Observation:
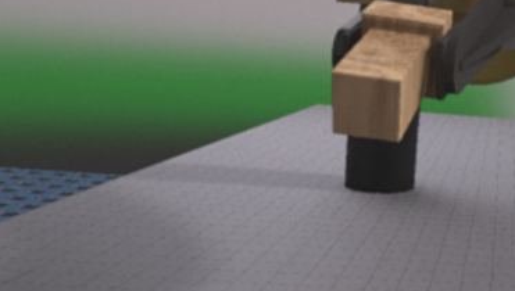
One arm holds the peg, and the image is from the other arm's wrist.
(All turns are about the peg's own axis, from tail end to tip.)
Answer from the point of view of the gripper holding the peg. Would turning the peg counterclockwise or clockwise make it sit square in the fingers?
clockwise
